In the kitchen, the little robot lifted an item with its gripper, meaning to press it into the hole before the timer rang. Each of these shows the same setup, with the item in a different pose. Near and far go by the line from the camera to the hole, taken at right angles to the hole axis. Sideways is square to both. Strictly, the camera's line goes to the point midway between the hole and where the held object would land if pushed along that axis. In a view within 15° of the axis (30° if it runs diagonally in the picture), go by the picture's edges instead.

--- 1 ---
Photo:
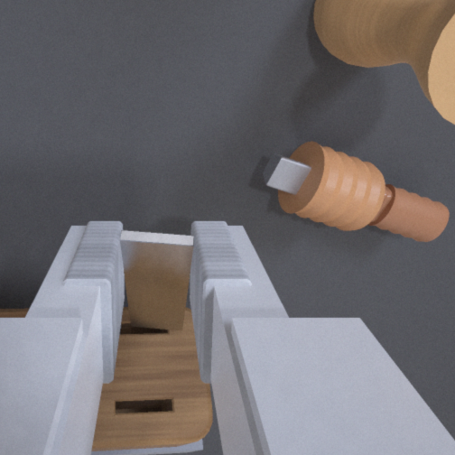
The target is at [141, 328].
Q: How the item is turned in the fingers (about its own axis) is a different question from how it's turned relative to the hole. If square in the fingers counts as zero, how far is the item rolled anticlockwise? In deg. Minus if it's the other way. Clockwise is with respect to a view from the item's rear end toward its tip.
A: -5
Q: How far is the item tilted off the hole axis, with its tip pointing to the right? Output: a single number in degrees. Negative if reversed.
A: 9
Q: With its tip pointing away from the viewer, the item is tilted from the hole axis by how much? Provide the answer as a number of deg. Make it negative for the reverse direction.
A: -1
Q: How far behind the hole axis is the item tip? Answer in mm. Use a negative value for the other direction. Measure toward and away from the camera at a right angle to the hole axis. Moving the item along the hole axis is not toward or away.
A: 4
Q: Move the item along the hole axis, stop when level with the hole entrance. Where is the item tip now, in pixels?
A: [156, 325]

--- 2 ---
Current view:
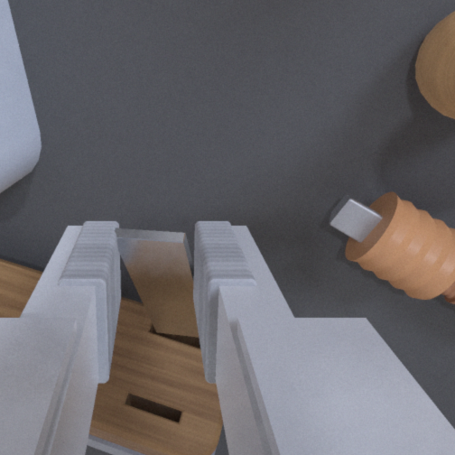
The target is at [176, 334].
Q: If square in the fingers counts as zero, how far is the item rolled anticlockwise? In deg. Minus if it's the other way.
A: -11
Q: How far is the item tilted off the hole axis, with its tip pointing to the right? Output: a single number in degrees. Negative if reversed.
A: 10
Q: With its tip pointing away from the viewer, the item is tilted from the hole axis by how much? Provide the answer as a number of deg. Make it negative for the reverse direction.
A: -2
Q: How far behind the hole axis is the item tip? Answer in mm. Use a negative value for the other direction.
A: 0
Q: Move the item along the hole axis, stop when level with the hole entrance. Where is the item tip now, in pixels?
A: [181, 336]

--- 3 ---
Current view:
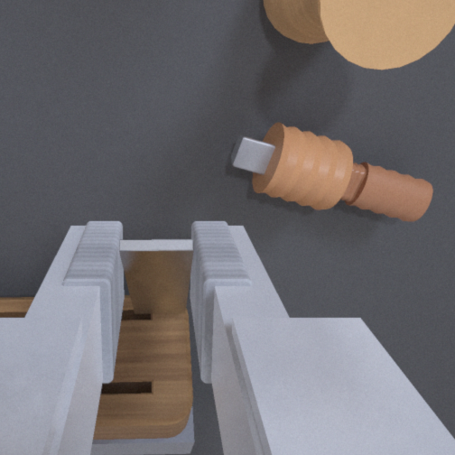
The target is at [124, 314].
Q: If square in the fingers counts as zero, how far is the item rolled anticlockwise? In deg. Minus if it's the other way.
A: 0
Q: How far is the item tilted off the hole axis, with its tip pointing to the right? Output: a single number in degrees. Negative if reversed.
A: 2
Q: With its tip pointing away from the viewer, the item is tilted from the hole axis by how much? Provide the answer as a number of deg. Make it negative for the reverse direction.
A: 8
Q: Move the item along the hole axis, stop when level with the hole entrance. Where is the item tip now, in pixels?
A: [159, 313]

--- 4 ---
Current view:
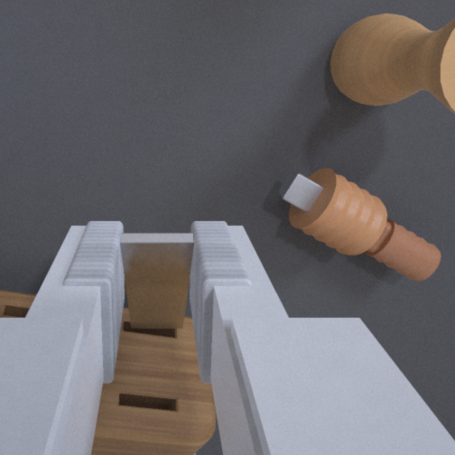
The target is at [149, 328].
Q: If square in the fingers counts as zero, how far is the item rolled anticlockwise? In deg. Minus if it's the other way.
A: 0
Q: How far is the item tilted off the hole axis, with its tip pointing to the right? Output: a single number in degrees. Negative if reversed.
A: 9
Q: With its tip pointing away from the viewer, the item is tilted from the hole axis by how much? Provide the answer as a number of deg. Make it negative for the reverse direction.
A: 15
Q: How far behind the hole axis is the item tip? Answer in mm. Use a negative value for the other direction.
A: 1
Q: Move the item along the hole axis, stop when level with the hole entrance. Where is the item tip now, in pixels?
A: [155, 328]

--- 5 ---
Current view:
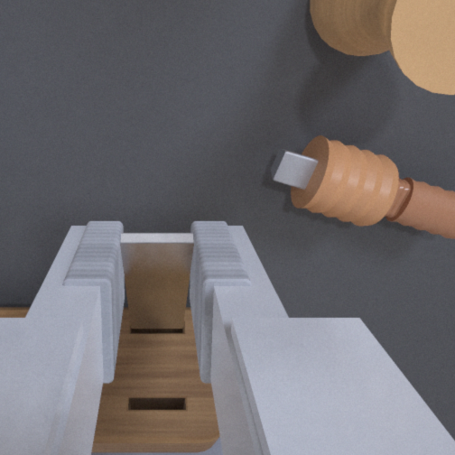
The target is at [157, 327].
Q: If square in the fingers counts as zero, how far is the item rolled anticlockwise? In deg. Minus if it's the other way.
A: 0
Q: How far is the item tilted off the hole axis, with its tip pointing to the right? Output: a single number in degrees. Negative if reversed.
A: 0
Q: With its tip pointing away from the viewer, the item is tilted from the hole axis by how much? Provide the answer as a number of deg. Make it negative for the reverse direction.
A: 0
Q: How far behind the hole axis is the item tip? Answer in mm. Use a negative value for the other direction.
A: 0
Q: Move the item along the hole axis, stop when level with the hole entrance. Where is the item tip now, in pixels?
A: [157, 327]

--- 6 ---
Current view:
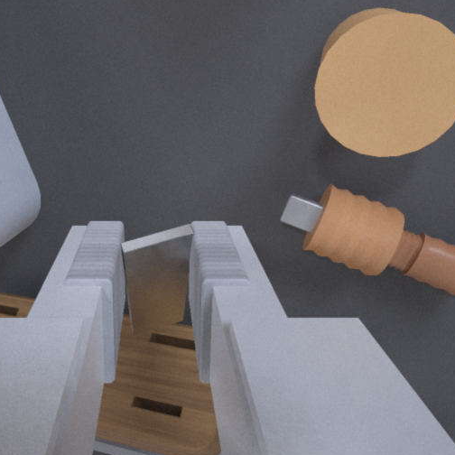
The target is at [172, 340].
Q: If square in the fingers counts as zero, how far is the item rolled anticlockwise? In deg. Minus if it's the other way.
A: 18
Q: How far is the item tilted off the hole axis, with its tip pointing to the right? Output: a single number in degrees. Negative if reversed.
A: -8
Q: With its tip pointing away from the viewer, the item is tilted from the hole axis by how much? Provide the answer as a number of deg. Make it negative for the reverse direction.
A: 8
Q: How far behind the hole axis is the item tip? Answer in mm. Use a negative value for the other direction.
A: -4
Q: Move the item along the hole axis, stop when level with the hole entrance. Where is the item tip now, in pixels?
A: [170, 352]

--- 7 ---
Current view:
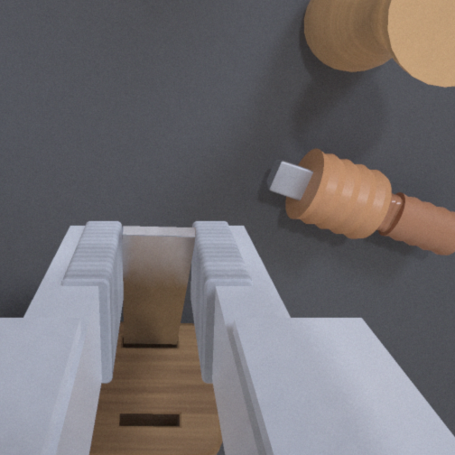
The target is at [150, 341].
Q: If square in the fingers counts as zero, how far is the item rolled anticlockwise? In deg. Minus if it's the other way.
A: 0
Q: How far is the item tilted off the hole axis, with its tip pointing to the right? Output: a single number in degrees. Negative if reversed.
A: 0
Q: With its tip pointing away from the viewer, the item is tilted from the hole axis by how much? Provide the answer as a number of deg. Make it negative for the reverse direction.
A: 0
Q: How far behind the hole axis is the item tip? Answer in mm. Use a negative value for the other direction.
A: 0
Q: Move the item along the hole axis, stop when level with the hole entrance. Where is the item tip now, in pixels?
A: [150, 341]
